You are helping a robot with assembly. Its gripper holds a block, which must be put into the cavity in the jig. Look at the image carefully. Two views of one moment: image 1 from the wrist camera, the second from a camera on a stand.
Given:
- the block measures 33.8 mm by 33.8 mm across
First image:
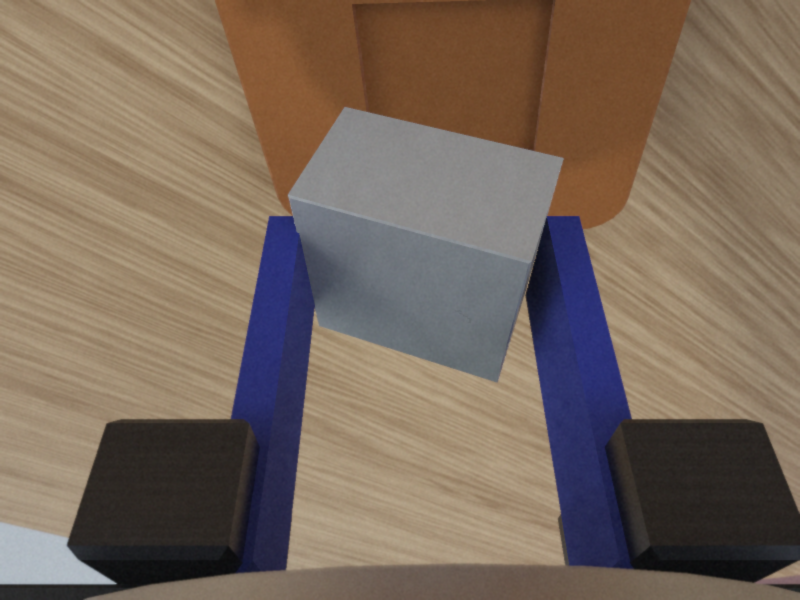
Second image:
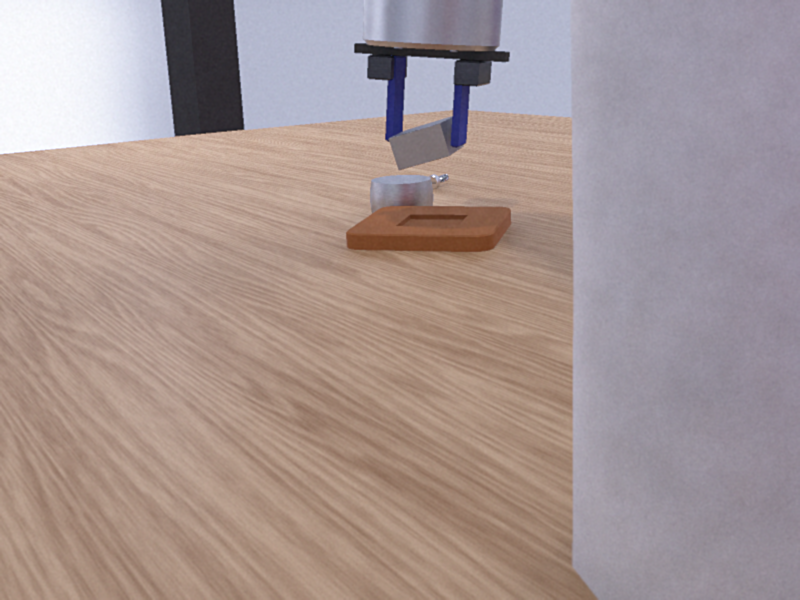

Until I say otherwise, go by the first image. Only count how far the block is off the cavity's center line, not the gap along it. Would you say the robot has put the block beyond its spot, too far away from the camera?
No
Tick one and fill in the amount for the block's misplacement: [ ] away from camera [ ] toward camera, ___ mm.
Toward camera, 3 mm
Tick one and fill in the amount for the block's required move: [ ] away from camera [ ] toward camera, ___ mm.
Away from camera, 3 mm
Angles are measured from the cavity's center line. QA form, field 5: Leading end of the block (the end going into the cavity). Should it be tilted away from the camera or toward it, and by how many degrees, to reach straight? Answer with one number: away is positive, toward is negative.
2.5°
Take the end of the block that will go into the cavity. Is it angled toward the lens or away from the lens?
Toward the lens
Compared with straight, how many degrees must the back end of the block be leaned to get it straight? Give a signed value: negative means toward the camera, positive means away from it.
-2.5°
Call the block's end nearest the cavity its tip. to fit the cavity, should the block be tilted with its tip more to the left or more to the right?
left
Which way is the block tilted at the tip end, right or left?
Right
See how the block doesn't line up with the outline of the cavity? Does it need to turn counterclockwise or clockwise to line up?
counterclockwise
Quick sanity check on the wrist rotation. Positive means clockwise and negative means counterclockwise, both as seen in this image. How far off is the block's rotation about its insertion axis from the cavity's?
4.1°
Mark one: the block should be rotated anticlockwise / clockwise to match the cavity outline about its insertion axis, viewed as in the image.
anticlockwise
